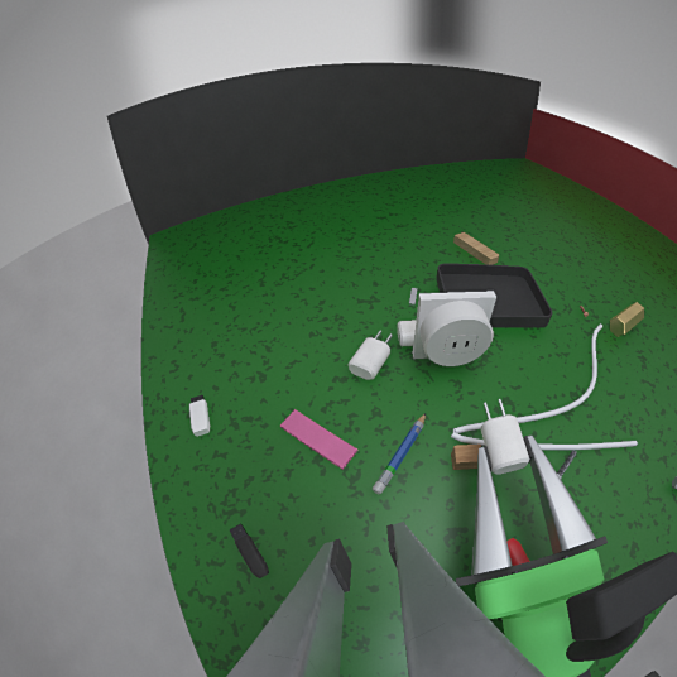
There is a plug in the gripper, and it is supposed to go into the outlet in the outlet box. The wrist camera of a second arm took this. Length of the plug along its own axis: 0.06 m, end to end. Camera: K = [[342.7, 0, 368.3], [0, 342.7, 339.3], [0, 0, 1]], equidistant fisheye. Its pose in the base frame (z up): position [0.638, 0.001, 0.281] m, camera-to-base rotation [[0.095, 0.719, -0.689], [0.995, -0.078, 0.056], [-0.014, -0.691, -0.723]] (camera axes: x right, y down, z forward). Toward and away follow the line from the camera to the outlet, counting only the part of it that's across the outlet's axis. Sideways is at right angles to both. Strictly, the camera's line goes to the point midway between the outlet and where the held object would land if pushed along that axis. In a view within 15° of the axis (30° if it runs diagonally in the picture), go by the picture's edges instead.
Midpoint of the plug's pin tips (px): [491, 402]
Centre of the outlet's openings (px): [460, 344]
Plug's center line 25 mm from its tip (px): [499, 428]
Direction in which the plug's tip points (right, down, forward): [-0.07, -0.72, 0.69]
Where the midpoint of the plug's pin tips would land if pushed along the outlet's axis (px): [470, 340]
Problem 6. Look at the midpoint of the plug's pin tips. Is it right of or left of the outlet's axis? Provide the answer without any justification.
Right
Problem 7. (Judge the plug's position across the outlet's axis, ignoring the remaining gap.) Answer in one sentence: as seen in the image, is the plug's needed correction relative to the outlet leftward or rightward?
Its needed correction is leftward.
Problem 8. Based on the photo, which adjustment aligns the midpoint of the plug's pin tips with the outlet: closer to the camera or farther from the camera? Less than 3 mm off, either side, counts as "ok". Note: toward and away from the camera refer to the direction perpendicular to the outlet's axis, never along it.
ok
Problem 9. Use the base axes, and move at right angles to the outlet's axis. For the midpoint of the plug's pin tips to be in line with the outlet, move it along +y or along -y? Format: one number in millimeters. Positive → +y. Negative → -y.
-9
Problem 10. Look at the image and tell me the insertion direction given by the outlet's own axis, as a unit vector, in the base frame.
[-1.00, 0.02, 0.00]
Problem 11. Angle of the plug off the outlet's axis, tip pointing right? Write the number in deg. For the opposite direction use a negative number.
+1
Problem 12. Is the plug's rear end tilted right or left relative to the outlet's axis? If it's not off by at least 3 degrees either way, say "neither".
neither
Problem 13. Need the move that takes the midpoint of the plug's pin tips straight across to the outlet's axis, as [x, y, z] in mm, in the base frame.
[-0.2, -8.9, -4.3]
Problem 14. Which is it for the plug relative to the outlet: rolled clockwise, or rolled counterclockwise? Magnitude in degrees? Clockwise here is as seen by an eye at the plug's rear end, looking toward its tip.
Can't tell exactly from this view: probably between 6 degrees counterclockwise and 38 degrees counterclockwise. I'd look again from closer, or from another side.
